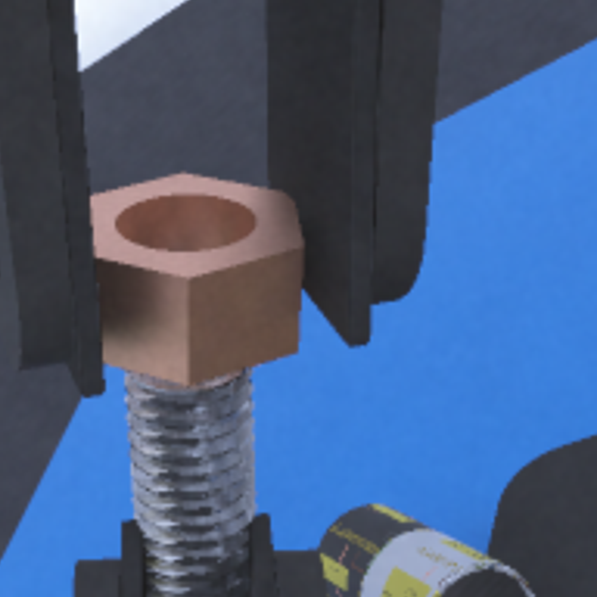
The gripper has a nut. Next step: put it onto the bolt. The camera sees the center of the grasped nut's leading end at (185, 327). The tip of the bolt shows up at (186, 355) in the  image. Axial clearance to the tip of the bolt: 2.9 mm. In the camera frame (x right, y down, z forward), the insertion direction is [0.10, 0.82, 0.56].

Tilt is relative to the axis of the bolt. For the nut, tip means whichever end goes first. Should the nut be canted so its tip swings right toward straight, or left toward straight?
Right
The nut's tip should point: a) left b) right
b
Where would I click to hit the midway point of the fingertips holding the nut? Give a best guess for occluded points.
(193, 318)
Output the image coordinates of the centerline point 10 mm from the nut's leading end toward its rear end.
(185, 224)
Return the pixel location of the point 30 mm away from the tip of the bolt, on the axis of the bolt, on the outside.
(170, 27)
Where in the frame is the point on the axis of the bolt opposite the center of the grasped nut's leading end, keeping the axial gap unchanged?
(185, 327)
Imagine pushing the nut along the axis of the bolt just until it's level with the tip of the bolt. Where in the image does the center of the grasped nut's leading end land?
(186, 355)
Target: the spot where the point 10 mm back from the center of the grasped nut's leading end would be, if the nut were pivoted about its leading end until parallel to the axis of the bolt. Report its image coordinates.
(180, 224)
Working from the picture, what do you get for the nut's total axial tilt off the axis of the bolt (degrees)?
3°
